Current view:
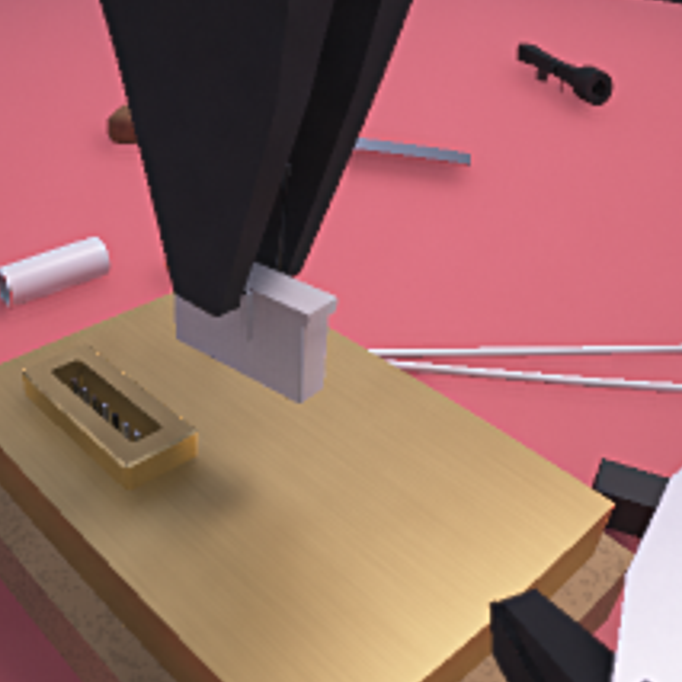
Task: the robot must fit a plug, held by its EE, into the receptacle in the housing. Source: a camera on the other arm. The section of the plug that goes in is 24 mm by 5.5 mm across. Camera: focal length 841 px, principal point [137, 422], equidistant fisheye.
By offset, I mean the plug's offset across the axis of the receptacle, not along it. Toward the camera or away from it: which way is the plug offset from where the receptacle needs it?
Toward
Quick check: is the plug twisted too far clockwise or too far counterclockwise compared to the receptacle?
counterclockwise
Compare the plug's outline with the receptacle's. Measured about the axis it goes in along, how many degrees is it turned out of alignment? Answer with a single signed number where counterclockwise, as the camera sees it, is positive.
+7 degrees
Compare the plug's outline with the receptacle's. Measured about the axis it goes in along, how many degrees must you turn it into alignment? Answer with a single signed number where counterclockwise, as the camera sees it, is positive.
-7 degrees
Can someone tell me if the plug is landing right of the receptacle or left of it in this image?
It's landing right of it.
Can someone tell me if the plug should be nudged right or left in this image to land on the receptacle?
It should be nudged left.
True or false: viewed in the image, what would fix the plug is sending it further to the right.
False
